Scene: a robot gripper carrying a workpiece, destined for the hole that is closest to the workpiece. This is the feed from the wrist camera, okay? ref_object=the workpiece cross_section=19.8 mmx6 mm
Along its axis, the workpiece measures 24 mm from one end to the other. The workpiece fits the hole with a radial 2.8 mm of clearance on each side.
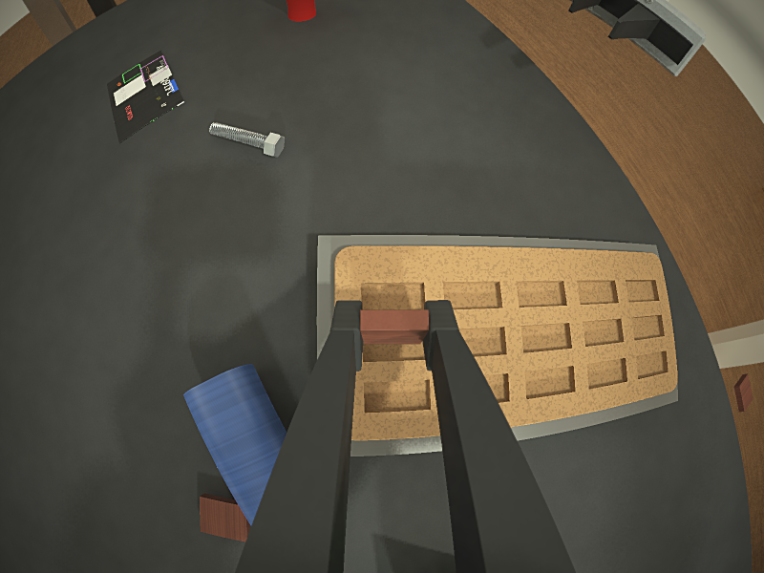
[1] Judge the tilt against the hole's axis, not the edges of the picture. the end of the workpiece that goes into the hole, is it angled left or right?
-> right
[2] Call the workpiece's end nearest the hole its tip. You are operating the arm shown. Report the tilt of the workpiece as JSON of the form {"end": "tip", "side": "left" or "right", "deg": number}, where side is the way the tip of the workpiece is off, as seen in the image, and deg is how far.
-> {"end": "tip", "side": "right", "deg": 4}
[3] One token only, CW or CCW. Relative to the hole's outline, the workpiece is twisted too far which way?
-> CW
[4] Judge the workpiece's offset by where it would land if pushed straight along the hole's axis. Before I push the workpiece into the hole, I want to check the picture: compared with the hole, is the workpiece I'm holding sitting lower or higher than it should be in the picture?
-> higher
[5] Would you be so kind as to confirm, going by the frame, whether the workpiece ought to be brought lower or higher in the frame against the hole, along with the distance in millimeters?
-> Lower, 2.4 mm
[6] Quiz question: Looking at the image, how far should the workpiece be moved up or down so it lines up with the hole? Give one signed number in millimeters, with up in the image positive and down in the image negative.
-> -2.4 mm
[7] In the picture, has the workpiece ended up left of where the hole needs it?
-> Yes
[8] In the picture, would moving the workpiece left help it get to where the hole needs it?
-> No
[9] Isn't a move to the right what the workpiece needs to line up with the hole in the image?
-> Yes
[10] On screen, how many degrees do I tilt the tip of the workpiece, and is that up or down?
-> 4°, up
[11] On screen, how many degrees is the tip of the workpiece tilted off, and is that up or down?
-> 4°, down
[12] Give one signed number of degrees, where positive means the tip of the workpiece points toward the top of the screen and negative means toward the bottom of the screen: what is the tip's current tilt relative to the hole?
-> -4
